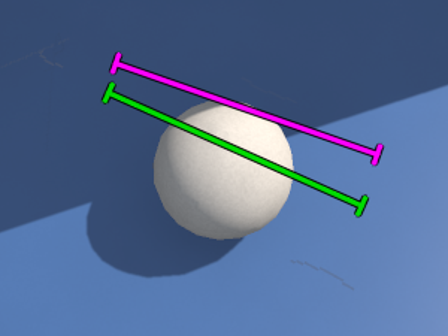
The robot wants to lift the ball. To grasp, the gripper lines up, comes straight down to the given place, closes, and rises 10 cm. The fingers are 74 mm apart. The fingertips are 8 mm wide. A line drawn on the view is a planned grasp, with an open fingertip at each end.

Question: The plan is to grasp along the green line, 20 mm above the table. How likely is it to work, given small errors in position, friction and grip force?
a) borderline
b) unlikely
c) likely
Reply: c
